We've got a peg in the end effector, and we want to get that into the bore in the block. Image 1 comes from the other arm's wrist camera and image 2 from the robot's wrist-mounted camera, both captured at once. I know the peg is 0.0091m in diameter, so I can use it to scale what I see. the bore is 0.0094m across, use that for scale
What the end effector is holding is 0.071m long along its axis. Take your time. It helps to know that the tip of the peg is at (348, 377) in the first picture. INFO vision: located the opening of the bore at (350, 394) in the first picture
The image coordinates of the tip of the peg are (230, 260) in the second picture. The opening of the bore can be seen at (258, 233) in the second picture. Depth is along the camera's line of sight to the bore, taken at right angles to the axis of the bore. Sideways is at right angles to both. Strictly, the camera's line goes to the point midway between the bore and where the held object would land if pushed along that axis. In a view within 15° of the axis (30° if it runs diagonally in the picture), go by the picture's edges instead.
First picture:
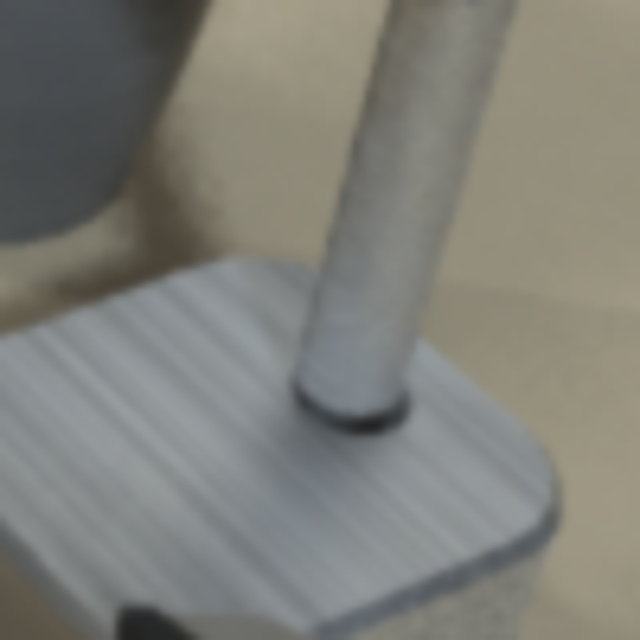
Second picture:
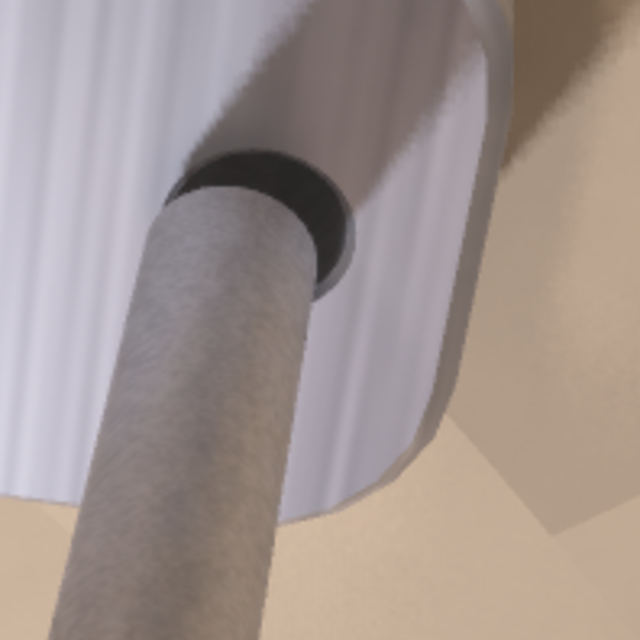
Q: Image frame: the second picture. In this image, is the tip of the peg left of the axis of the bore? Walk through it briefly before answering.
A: Leading end at (230, 260), bore at (258, 233)
Gap along the axis ≈ 2.7 mm
Pushed straight in, it lands at (234, 233)
Its miss has a component of 23.5 px left
Scale that way ≈ 18.91 px/mm
Offset = 23.5 / 18.91 = 1.2 mm
Final answer: yes

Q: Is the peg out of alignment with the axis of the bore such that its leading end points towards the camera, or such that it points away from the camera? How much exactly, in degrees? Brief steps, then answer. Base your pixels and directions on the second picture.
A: If it were straight, the peg would be seen about 33° from end-on
It's seen about 33° from end-on
Its tail end leans 33 - 33 = 0°
Final answer: 0°

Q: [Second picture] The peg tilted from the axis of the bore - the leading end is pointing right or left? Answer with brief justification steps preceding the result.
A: Leading end at (230, 260)
20 mm back along its center line: (184, 487)
If it were straight, that would be at (198, 487)
The difference has a component of 13.9 px left
At about 21.35 px/mm, that's 13.9 / 21.35 = 0.7 mm
Its tail end leans asin(0.7 / 20) = 2° that way, so its leading end points right
Final answer: right
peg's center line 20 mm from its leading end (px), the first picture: (397, 201)
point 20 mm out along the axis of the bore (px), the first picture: (404, 218)
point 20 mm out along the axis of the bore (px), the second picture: (229, 454)
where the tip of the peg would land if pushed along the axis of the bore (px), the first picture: (341, 400)

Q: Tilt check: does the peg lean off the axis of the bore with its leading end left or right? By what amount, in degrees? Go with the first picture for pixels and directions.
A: 1° right
